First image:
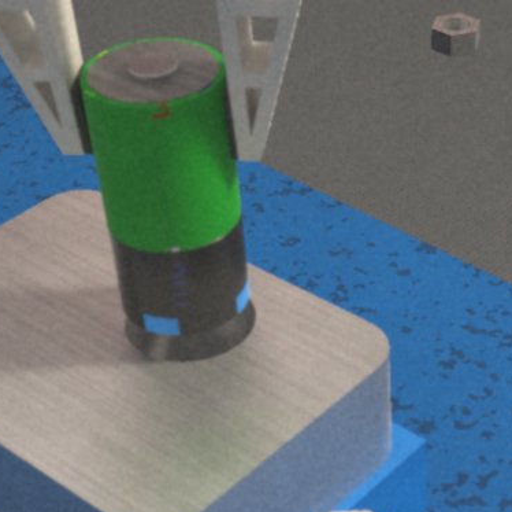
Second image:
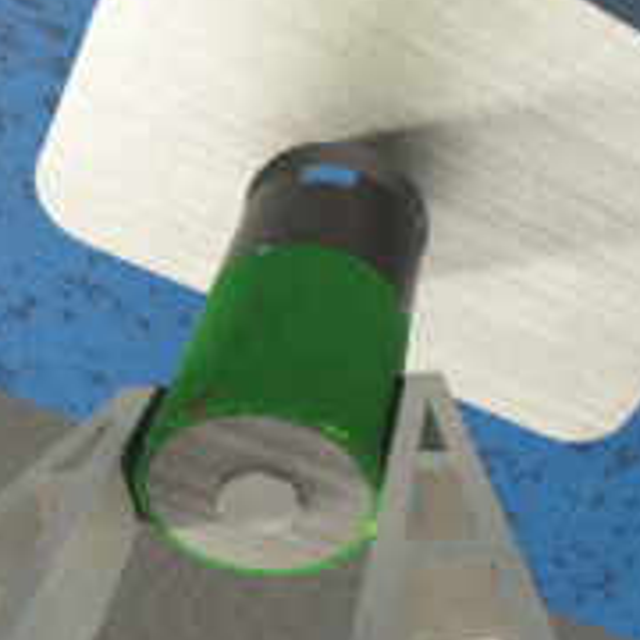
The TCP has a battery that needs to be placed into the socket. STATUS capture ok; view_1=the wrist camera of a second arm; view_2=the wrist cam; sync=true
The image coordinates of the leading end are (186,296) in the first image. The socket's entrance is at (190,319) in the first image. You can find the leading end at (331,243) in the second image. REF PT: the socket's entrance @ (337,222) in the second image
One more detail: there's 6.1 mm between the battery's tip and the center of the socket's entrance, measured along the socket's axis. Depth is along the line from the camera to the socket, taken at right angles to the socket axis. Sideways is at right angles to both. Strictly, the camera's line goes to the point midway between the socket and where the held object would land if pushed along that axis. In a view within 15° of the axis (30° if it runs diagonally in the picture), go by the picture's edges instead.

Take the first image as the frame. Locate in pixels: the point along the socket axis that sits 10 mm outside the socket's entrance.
(184,280)
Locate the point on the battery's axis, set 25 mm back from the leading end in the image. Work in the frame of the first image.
(170,190)
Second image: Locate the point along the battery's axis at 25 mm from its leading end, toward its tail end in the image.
(301,351)
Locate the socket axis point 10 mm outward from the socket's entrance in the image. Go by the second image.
(326,259)
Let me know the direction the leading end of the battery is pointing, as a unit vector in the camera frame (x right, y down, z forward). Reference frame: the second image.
[-0.05, -0.57, 0.82]
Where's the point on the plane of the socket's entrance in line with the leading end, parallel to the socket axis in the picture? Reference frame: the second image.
(338,221)
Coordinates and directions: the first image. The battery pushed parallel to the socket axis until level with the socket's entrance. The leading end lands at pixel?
(189,320)
